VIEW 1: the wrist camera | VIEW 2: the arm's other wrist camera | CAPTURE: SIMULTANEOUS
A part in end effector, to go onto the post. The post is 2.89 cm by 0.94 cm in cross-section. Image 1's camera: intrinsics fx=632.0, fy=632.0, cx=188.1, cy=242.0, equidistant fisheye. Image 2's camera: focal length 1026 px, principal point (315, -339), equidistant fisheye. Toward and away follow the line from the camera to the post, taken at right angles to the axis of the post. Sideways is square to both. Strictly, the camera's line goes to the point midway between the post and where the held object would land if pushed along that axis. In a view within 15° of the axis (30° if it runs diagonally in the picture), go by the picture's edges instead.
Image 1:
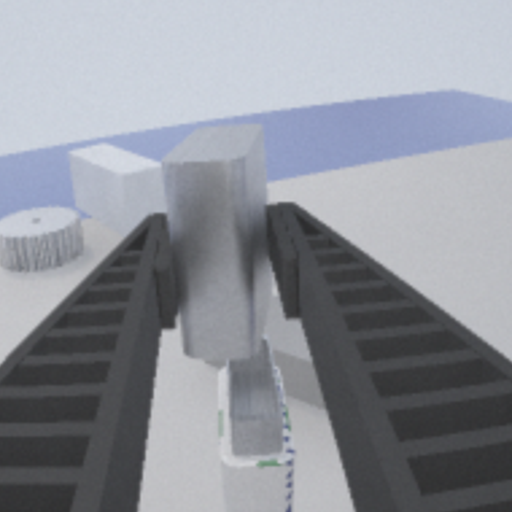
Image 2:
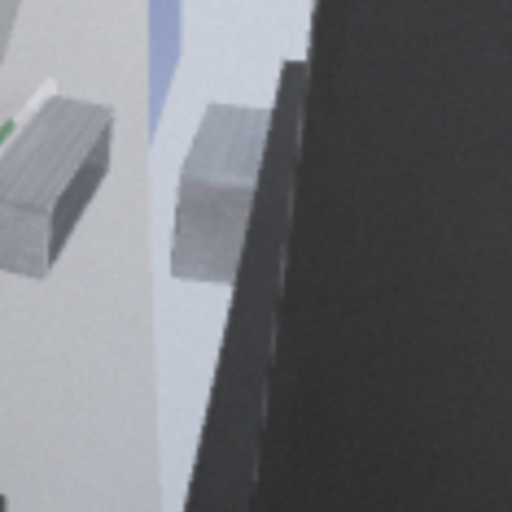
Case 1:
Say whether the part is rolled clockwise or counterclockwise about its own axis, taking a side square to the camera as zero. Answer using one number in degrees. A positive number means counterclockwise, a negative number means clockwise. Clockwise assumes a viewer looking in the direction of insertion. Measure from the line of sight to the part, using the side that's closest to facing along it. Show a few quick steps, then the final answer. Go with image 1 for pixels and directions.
Across its leading end, its midline runs from (198, 316) to (267, 316)
Square to the camera, that would run from (198, 319) to (267, 313)
So it's rolled about 10° clockwise
=> -10
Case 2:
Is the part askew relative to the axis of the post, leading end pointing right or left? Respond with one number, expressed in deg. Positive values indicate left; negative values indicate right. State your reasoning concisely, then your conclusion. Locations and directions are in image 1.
Leading end at (232, 316)
30 mm back along its center line: (218, 154)
If it were straight, that would be at (222, 156)
The difference has a component of 3.7 px left
At about 6.0 px/mm, that's 3.7 / 6.0 = 0.6 mm
Its tail end leans asin(0.6 / 30) = 1° that way, so its leading end points right
=> -1
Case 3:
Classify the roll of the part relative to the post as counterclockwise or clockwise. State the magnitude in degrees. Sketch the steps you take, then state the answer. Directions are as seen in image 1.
Across its leading end, its midline runs from (198, 316) to (267, 316)
Matched to the post, that would run from (198, 319) to (267, 313)
So it's rolled about 11° clockwise
=> 11° clockwise
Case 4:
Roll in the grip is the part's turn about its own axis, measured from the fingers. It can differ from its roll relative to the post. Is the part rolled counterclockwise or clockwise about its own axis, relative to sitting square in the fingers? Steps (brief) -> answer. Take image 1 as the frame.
Across its leading end, its midline runs from (198, 316) to (267, 316)
Square in the fingers, that would run from (198, 319) to (267, 313)
So it's rolled about 11° clockwise
=> Clockwise
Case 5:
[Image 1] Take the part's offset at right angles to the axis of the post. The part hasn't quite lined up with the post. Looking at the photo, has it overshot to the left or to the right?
It has overshot to the left.
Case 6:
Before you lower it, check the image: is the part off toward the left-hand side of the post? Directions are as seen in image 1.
Yes
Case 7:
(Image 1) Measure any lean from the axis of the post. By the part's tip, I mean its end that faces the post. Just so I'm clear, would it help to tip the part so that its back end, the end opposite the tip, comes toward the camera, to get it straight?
Yes
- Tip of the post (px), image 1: (251, 373)
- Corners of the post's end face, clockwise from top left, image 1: (224, 336), (269, 333), (284, 418), (229, 422)
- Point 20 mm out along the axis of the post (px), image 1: (247, 279)
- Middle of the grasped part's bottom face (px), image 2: (191, 181)
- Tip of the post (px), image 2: (82, 187)
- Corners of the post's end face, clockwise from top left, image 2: (116, 104), (111, 167), (42, 285), (45, 213)
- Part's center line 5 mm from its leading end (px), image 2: (236, 187)
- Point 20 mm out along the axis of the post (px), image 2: (257, 220)
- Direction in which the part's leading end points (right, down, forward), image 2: [-0.99, -0.11, 0.02]
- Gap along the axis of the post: 12.1 mm
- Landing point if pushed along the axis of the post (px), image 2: (87, 160)
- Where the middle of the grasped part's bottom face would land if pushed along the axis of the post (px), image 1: (235, 370)
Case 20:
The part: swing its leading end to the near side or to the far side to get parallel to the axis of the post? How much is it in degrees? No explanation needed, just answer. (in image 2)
2° to the far side
